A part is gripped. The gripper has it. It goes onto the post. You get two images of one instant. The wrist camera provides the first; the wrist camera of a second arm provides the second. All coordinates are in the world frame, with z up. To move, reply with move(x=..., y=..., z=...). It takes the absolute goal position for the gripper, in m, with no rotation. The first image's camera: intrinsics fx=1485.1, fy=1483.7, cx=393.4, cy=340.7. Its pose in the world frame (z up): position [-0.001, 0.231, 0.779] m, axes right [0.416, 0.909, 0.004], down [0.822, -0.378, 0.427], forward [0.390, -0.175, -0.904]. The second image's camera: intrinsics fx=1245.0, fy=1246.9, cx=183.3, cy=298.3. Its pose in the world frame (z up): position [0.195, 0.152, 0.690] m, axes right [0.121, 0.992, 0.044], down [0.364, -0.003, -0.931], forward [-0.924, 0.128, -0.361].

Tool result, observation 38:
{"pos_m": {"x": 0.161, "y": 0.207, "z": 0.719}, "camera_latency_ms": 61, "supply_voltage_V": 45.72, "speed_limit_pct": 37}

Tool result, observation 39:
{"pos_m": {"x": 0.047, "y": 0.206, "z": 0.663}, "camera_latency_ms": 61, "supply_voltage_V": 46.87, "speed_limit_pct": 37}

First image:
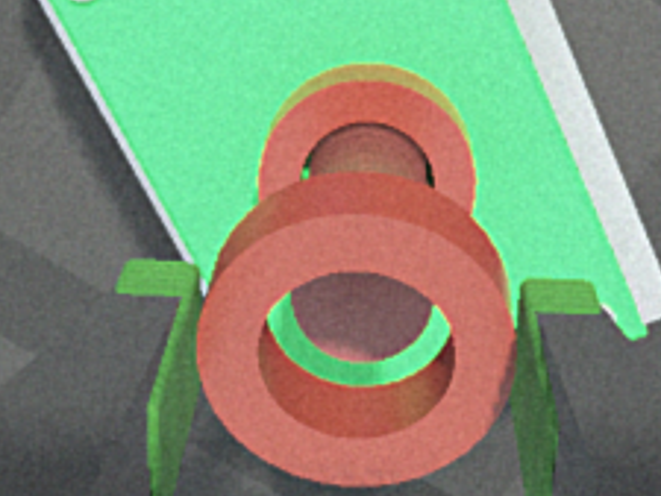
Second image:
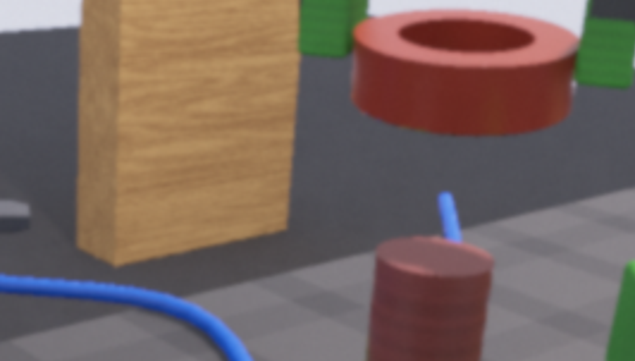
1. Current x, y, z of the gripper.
{"x": 0.047, "y": 0.206, "z": 0.663}
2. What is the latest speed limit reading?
37%
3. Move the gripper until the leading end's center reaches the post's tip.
move(x=0.053, y=0.203, z=0.645)
